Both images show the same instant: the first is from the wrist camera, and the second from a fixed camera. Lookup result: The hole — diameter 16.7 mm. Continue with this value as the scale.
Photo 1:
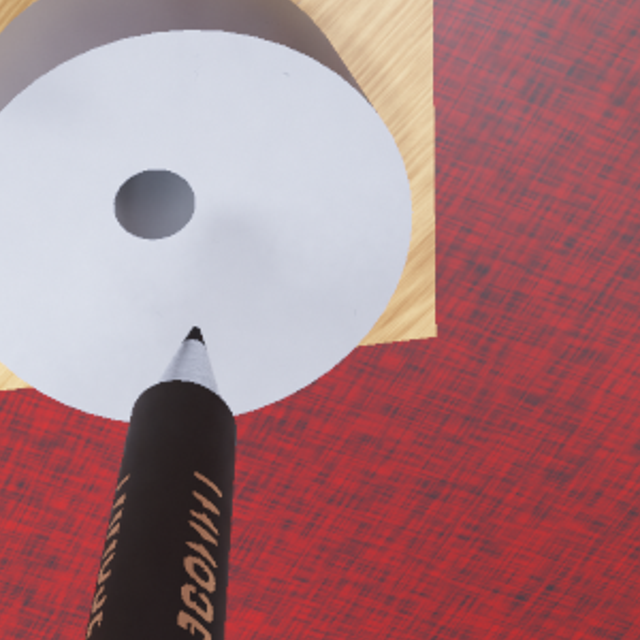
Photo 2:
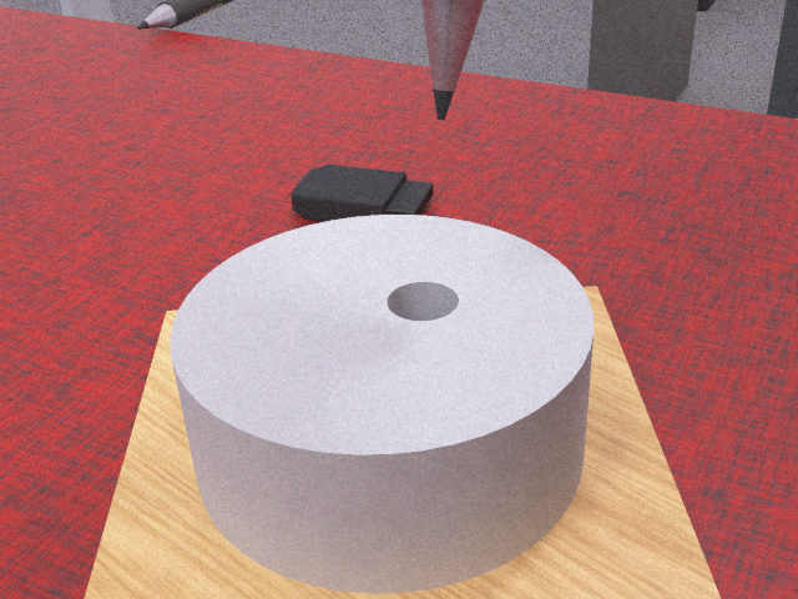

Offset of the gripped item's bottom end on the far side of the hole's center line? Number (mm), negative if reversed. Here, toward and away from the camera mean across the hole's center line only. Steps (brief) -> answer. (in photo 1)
Photo 1: leading end at (195, 330), hole at (154, 204)
Photo 2: leading end at (441, 119), hole at (422, 300)
Let g be the gap along the axis, d the offset away from photo 1's camera, and s the offset to the right in photo 1
s ≈ 2.0 mm
In photo 1 it looks 20.9 mm out along the axis: 0.55 g + 0.83 d - 0.01 s = 20.9
In photo 2 it looks 37.1 mm out along the axis: 0.84 g - 0.08 d - 0.54 s = 37.1
Solving: g = 45.0 mm, d = -4.6 mm
Answer: -4.6

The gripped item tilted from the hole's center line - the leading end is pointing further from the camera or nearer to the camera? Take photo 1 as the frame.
further

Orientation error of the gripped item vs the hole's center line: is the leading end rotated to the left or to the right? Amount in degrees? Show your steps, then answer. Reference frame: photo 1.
Leading end at (195, 330)
50 mm back along its center line: (165, 562)
If it were straight, that would be at (263, 603)
The difference has a component of 85.7 px to the left
At about 8.32 px/mm, that's 85.7 / 8.32 = 10.3 mm
Its tail end leans asin(10.3 / 50) = 12° that way, so its leading end points to the right
Answer: 12 deg right
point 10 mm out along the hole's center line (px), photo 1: (161, 233)
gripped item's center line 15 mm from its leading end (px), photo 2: (448, 44)
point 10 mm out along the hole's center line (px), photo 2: (421, 263)
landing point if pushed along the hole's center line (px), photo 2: (444, 303)
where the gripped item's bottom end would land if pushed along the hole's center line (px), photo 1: (159, 183)

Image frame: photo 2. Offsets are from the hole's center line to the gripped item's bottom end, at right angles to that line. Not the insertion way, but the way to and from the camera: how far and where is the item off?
1.2 mm too close to the camera

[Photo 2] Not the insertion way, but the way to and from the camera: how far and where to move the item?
1.2 mm farther from the camera

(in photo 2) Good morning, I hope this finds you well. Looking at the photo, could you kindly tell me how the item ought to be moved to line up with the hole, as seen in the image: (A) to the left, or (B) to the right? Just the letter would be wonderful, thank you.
A

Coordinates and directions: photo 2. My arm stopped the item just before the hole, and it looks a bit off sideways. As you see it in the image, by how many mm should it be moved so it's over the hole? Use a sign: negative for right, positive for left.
+5.0 mm
